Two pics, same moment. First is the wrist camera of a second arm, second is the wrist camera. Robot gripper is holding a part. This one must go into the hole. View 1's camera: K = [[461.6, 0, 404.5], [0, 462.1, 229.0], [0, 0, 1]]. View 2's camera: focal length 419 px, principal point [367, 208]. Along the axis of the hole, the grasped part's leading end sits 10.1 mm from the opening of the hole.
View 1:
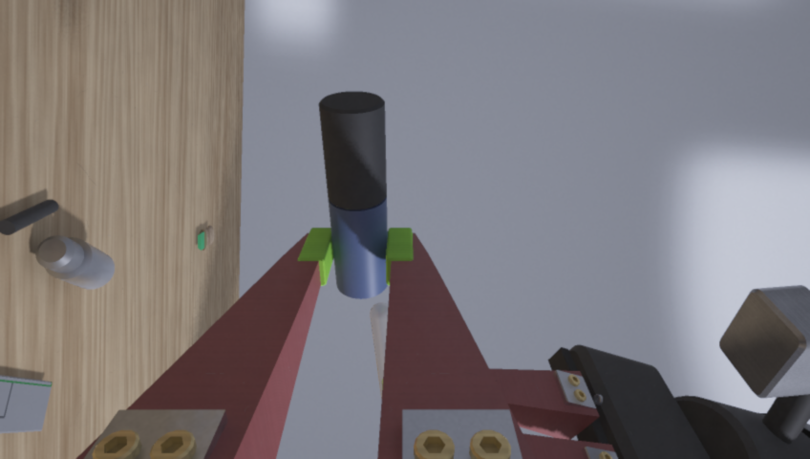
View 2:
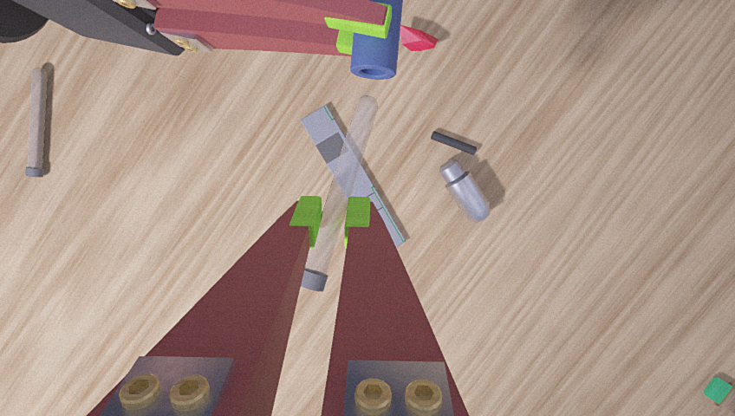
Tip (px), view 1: [380, 304]
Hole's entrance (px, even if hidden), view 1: [362, 282]
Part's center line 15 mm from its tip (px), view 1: [384, 339]
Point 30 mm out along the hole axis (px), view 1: [366, 343]
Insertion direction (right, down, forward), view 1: [0.00, -0.84, -0.55]
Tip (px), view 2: [370, 96]
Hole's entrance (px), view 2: [373, 73]
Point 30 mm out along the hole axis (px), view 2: [366, 151]
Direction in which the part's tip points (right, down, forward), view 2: [0.30, -0.95, 0.05]
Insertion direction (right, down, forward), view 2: [0.09, -1.00, -0.03]
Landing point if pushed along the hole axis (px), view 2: [372, 68]
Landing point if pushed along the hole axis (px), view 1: [379, 281]
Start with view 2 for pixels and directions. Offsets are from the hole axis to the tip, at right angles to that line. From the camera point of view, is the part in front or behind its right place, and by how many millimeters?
In front, 5.7 mm
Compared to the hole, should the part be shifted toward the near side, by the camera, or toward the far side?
Toward the far side, 5.7 mm.
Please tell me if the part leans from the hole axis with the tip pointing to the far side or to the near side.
Far side
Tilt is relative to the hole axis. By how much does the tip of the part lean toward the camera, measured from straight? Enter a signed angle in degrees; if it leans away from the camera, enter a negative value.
-4°
